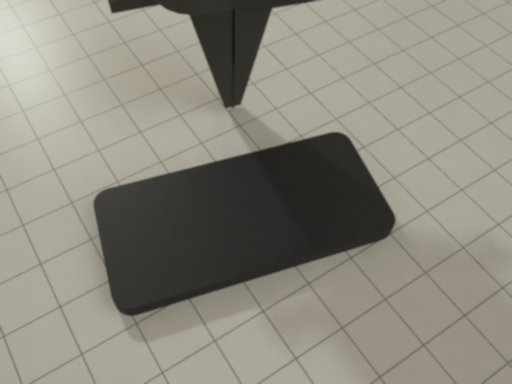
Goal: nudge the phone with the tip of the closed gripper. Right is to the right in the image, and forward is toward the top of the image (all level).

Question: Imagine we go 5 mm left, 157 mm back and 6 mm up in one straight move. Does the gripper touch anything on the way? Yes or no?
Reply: Yes
